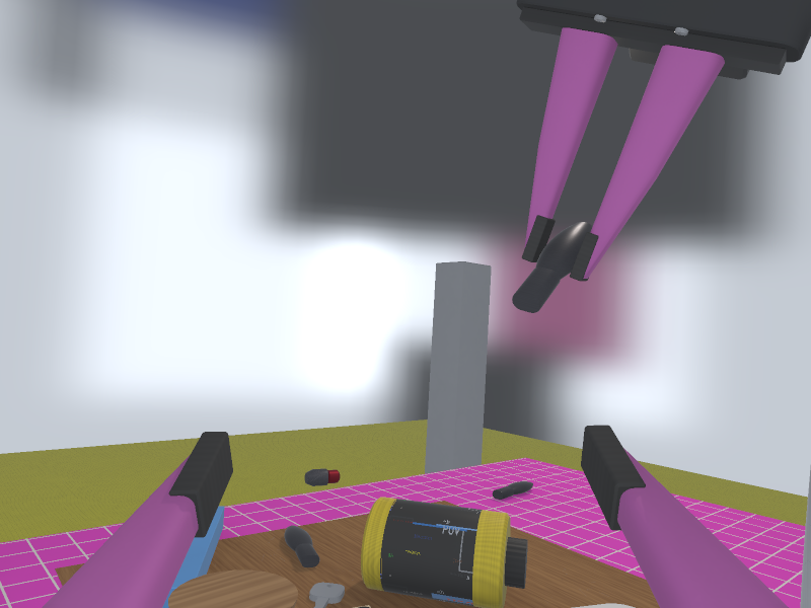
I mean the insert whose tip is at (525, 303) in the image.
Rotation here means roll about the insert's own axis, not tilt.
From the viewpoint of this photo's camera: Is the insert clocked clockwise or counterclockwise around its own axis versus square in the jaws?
counterclockwise

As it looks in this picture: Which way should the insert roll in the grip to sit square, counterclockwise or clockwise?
clockwise
